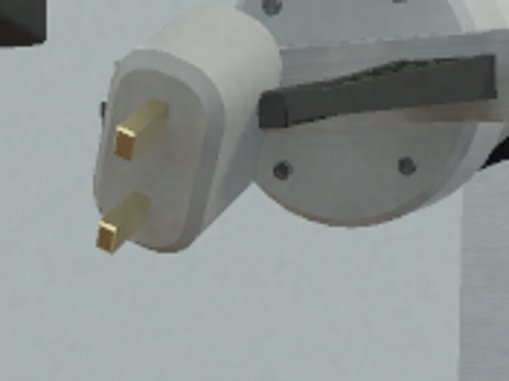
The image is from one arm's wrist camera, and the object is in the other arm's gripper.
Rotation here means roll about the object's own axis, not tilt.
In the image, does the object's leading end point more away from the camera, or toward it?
toward
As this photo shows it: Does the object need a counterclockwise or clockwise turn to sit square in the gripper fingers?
counterclockwise
